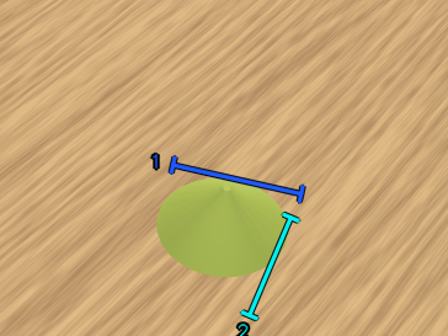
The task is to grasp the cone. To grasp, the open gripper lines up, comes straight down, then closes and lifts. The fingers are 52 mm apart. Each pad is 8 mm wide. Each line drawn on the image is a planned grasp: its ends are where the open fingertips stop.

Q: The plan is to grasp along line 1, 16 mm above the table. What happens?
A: It slips out as the fingers close.
